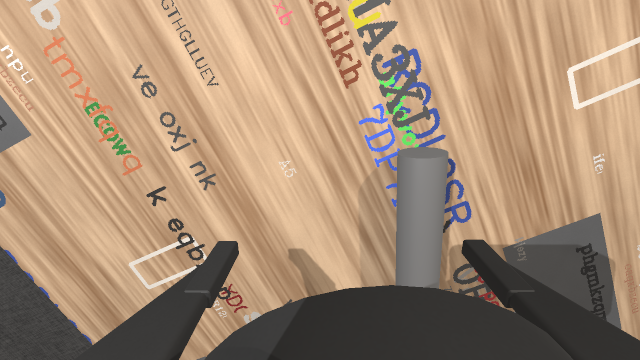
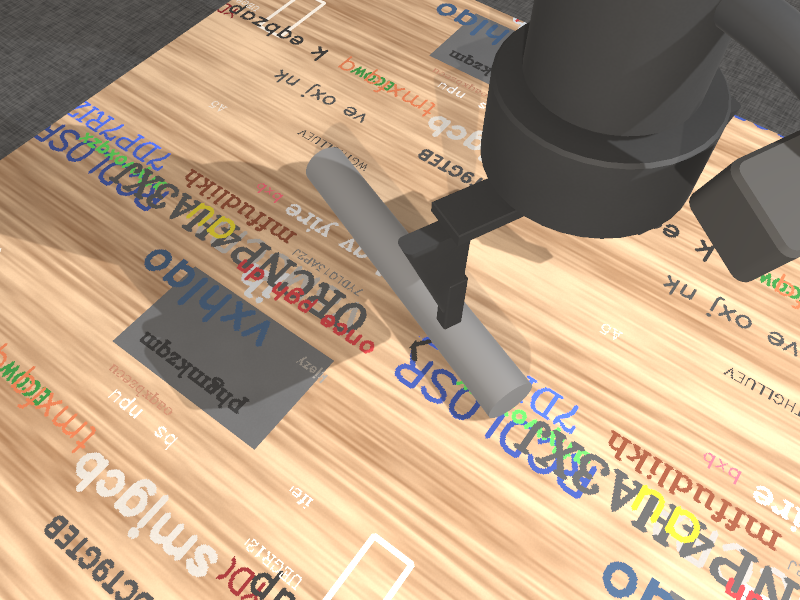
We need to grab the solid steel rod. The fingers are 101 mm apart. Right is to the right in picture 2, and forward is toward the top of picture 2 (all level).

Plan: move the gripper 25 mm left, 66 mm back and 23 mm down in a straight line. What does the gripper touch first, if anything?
Nothing
